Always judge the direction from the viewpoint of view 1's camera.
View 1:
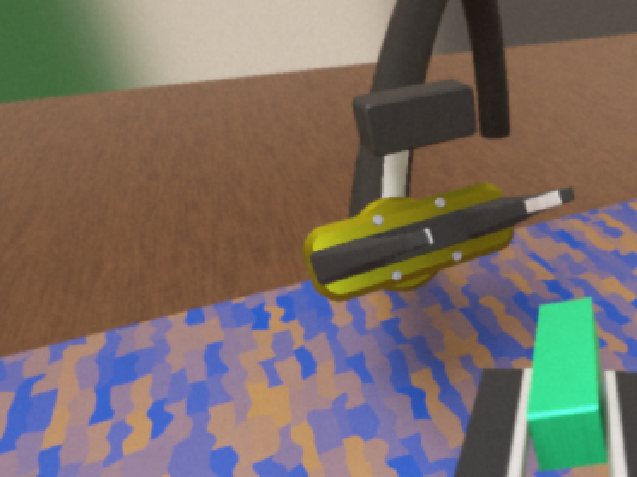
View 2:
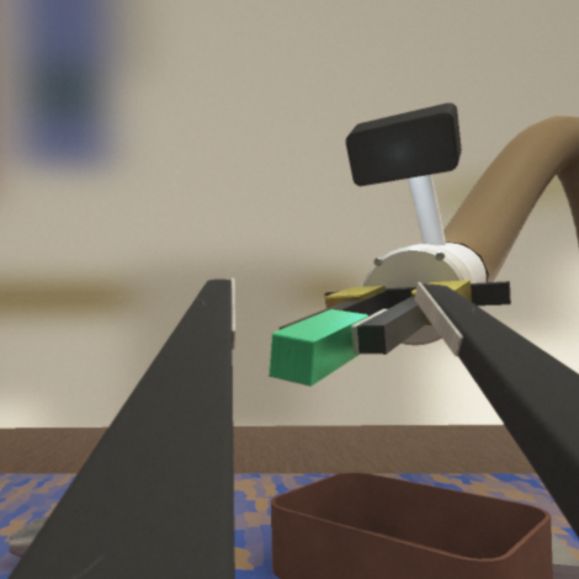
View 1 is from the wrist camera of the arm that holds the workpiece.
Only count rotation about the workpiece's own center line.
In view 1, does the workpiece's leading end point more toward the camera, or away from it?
Away
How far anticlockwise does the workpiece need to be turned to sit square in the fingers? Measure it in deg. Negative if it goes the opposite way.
-10.9
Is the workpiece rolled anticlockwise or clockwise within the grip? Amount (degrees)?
10.9 degrees anticlockwise
